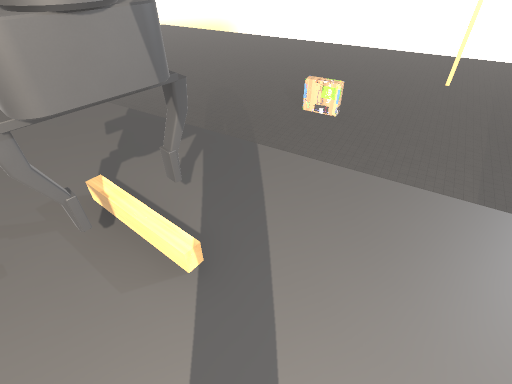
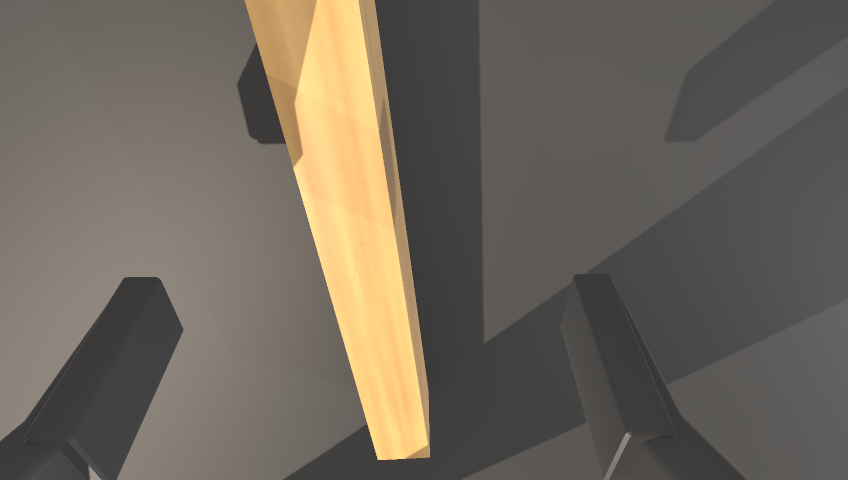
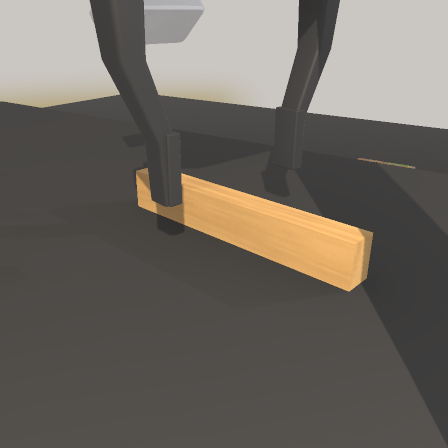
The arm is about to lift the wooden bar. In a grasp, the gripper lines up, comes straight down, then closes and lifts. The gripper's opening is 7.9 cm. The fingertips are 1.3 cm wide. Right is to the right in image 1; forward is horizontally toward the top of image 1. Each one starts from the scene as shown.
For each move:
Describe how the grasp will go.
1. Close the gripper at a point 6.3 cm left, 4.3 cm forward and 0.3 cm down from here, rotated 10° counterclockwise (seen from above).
The fingers miss it, and close on air.
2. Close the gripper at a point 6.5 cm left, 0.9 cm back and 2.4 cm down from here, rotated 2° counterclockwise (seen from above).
A finger hits the wooden bar on the way in.
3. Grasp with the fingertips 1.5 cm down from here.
It's held firmly, and lifts cleanly.
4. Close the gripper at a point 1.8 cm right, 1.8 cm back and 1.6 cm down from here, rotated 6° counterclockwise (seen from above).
It's held firmly, and lifts cleanly.
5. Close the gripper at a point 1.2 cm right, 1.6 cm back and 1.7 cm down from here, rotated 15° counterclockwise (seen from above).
It's held firmly, and lifts cleanly.
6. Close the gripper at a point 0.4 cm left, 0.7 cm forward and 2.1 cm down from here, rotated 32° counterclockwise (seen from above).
It's held firmly, and lifts cleanly.
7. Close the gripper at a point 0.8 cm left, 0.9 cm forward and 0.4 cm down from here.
The fingers miss it, and close on air.
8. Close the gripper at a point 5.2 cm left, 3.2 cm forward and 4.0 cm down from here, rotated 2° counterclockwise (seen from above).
A finger hits the table on the way in.
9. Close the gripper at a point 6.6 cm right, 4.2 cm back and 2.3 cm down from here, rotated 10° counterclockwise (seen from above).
It's held firmly, and lifts cleanly.
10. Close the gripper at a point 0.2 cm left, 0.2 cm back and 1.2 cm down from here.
It's held firmly, and lifts cleanly.
